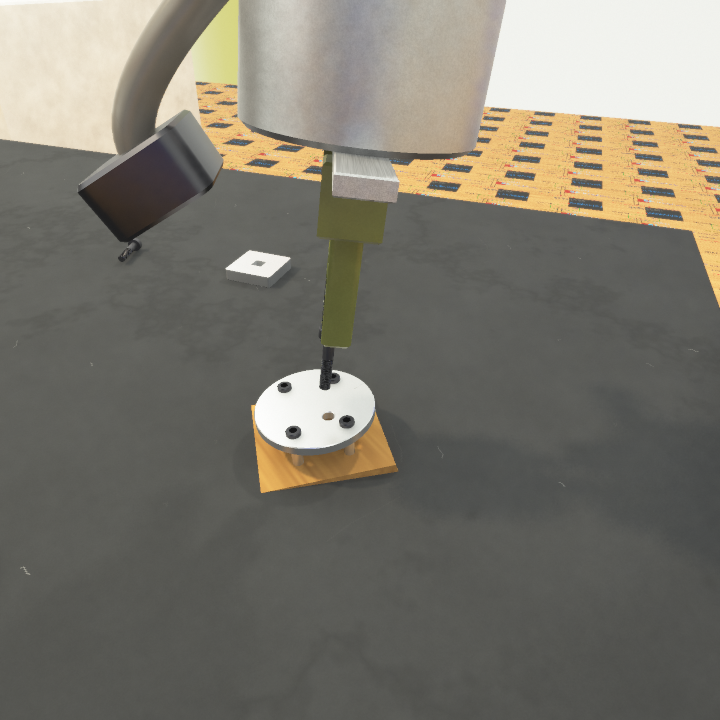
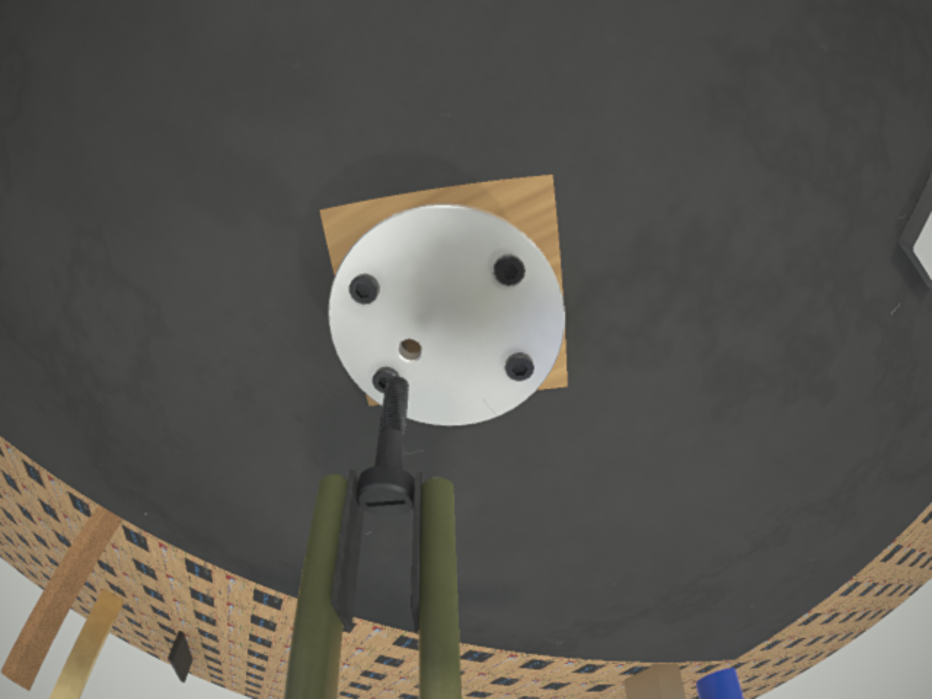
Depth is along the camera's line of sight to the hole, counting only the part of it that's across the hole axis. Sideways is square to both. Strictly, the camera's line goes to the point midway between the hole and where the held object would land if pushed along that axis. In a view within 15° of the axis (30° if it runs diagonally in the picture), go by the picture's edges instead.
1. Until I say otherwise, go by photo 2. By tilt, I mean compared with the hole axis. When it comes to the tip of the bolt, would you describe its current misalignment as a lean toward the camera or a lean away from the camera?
Toward
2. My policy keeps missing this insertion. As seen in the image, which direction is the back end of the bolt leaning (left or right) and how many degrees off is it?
Right, 9 degrees
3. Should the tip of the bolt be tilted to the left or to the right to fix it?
The tip should be tilted to the right.
